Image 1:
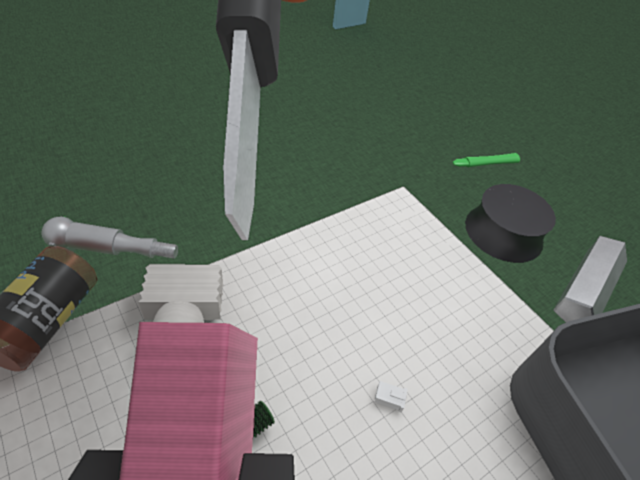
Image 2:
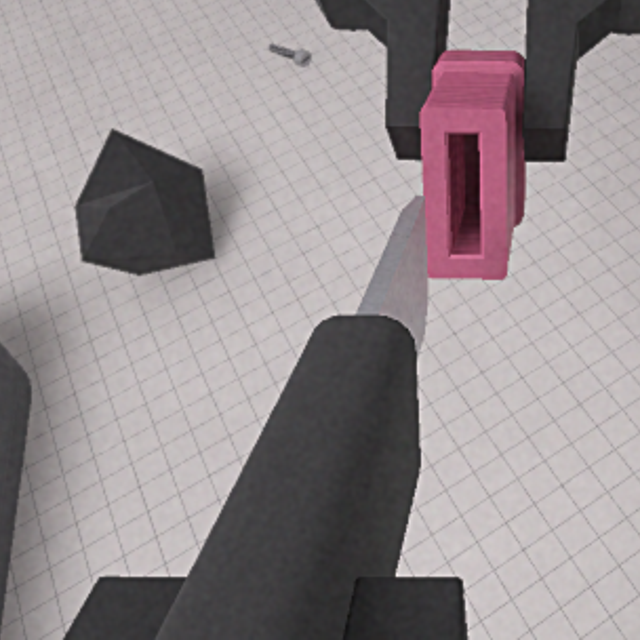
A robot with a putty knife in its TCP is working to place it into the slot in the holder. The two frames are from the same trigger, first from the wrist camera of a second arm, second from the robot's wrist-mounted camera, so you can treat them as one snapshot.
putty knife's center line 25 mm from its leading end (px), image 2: (389, 341)
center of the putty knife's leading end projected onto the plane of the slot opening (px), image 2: (440, 197)
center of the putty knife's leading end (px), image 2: (422, 247)
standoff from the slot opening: 18.7 mm
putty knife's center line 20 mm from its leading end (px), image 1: (243, 131)
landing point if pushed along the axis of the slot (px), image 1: (230, 331)
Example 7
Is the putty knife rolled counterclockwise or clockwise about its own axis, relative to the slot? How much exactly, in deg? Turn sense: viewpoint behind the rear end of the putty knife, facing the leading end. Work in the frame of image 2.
0.0 deg
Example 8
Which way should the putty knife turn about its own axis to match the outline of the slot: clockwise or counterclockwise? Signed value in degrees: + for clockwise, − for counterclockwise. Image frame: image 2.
0.0
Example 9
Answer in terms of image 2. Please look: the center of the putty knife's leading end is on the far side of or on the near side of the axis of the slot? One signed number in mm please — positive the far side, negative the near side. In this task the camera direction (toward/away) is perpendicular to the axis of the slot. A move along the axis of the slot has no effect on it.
1.3
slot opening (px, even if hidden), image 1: (208, 331)
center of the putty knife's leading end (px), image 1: (237, 228)
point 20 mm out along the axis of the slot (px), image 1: (217, 221)
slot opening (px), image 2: (464, 196)
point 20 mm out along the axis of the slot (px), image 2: (448, 251)
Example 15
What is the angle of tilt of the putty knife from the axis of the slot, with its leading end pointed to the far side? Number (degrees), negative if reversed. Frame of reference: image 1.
0.1
